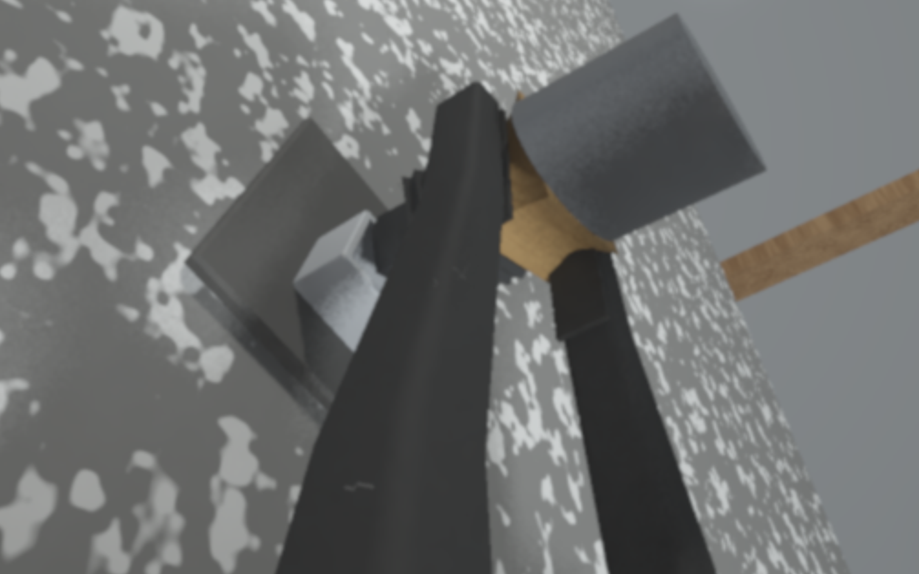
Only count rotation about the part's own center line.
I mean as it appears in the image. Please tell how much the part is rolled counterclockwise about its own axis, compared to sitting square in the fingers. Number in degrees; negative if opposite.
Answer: 19
